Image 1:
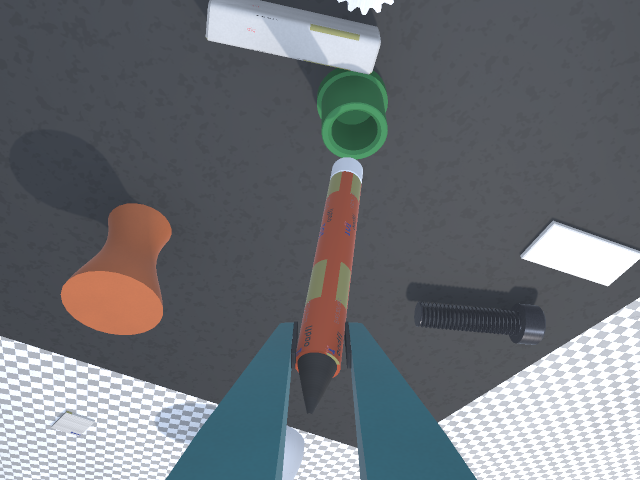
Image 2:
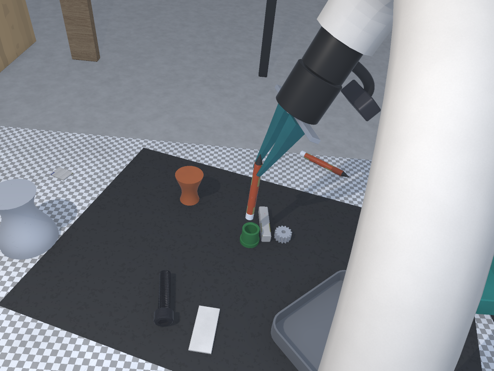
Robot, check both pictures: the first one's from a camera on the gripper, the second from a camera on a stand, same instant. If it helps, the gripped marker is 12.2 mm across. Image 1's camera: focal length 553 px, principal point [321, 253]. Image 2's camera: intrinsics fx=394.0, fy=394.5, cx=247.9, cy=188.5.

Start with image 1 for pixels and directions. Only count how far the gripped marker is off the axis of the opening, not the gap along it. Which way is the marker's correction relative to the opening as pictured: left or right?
Right
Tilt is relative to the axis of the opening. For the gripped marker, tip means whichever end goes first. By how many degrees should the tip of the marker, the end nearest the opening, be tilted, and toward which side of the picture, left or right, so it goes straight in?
6° to the left
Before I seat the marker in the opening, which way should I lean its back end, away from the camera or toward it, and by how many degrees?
Away from the camera, by 5 degrees.
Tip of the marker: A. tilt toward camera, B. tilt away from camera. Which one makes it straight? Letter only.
A
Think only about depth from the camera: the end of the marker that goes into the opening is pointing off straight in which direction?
Away from the camera
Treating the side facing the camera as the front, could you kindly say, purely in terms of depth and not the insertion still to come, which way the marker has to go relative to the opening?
Toward the front
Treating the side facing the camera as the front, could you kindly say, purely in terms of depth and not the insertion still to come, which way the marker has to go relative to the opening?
Toward the front
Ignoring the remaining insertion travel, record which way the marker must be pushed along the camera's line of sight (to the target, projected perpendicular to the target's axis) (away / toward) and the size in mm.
Toward, 3.7 mm
